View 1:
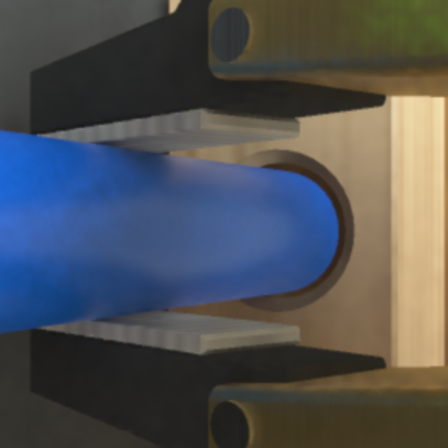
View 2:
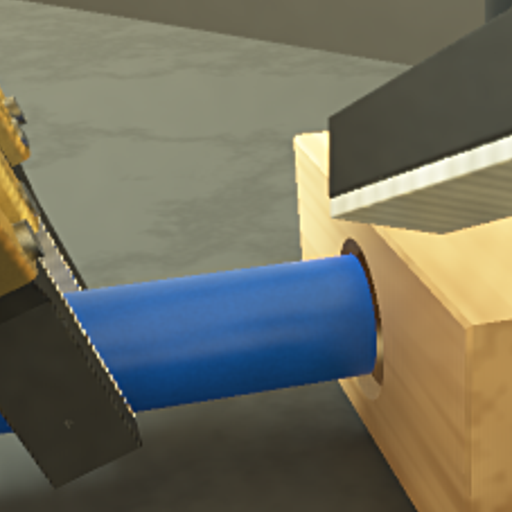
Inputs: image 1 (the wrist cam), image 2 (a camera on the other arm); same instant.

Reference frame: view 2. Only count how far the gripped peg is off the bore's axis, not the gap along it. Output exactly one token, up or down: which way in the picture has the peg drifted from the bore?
up
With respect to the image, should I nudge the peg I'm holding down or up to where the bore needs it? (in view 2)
down
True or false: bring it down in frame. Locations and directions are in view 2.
True
